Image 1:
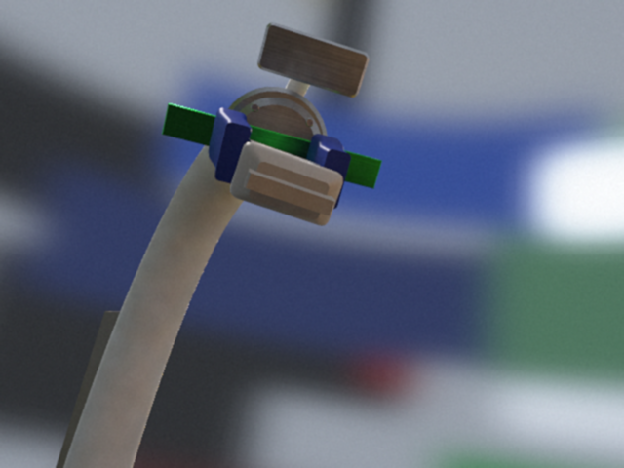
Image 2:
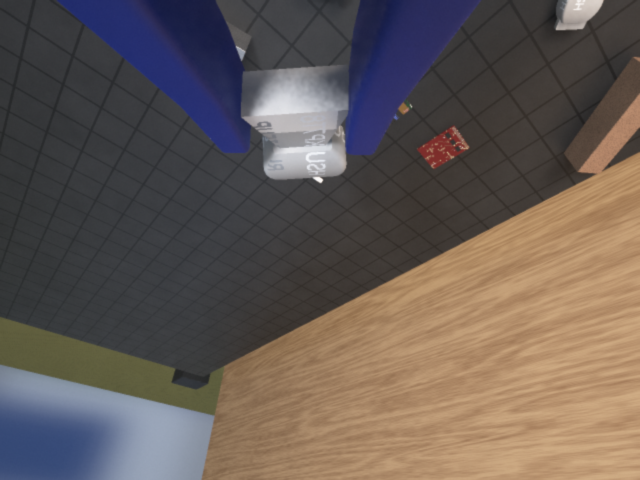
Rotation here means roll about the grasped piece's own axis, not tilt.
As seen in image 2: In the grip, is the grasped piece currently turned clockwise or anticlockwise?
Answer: anticlockwise
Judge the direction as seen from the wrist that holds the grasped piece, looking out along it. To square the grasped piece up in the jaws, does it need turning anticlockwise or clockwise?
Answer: clockwise
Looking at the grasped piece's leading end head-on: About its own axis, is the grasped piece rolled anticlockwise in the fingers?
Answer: no
